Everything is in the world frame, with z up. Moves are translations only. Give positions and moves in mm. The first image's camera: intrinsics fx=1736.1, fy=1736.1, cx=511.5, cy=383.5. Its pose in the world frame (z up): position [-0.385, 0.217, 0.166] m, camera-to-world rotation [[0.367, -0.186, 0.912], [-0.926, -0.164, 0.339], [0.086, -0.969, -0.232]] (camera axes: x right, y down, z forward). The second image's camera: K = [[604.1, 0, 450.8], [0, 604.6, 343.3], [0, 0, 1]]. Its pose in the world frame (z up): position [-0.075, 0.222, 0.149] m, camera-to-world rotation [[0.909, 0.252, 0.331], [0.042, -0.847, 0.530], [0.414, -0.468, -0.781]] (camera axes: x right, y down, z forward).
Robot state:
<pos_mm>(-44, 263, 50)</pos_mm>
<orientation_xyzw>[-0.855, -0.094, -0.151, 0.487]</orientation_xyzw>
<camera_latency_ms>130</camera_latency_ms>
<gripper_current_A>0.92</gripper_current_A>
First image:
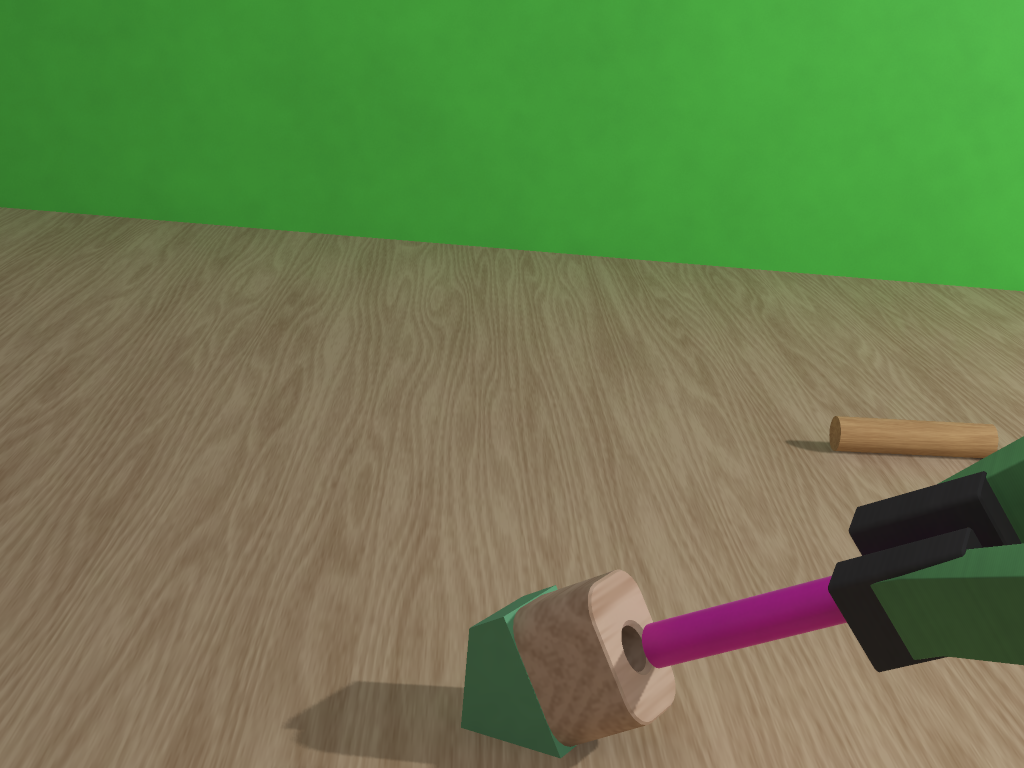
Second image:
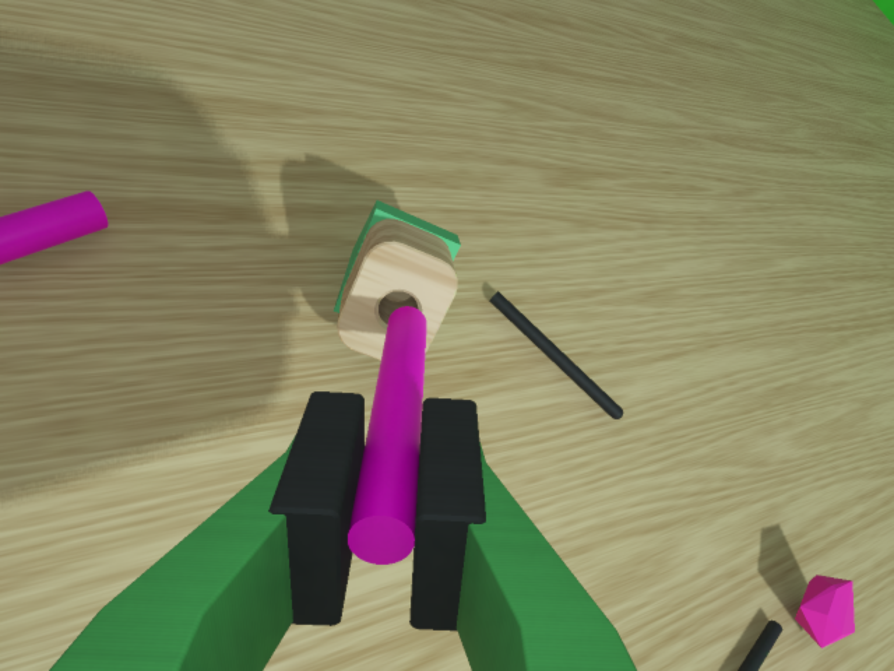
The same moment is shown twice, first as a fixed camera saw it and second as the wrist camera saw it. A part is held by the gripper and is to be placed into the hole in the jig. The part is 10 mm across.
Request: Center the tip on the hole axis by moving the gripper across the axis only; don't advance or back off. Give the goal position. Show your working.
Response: Now at (-44, 263, 50)
Move by (-3, 1, 1)
x: -44 - 3 = -47
y: 263 + 1 = 264
z: 50 + 1 = 51
=> (-47, 264, 51)
